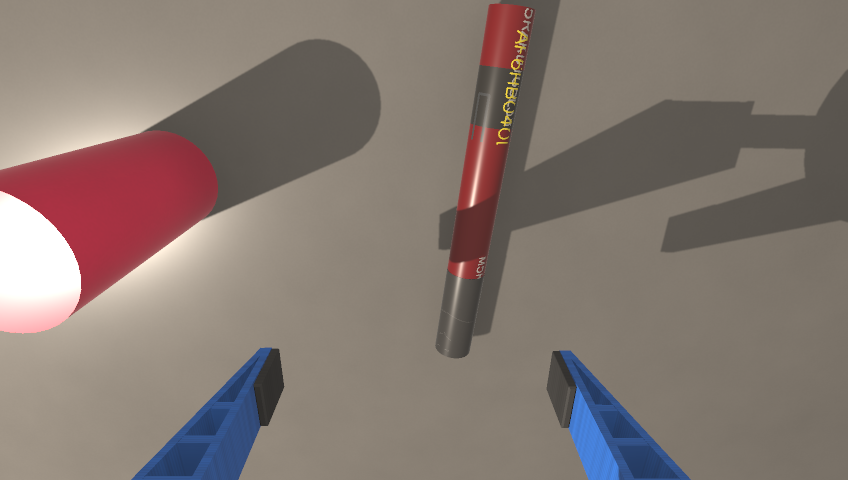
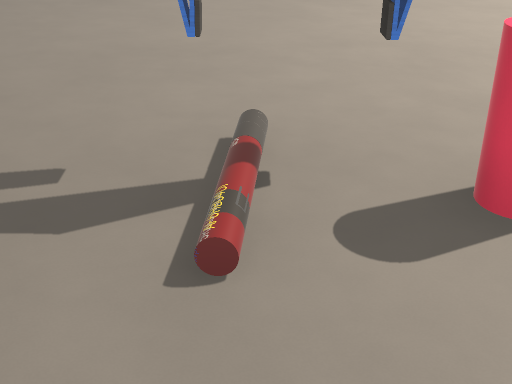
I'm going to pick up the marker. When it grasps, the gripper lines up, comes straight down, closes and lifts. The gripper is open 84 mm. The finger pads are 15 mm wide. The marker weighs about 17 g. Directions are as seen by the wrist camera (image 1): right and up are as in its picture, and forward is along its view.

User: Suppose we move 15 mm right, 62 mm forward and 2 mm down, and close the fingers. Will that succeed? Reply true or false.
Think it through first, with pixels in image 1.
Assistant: Open fingertips: [358, 331] and [541, 333]
Their height above the table: 7 mm
Way in: clear.
The fingers overlap it by 9 mm from their tips.
Width at the pads: 17 mm
Once gripped, the pads press on it head-on.
Weight: about 17 g
Center of mass: [477, 204], 64 mm horizontally from the middle of where it's gripped
The pads can hold that.
Answer: true

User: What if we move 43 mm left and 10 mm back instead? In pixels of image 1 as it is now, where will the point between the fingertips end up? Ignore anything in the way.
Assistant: [267, 379]
